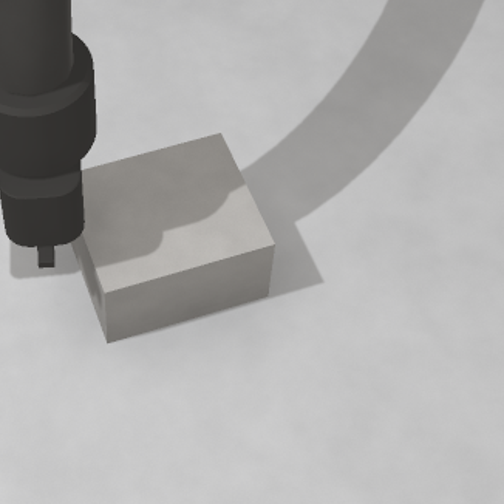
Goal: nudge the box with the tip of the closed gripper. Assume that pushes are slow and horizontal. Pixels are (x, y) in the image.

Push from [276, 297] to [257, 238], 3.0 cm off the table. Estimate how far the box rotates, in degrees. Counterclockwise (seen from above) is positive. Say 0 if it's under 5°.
23
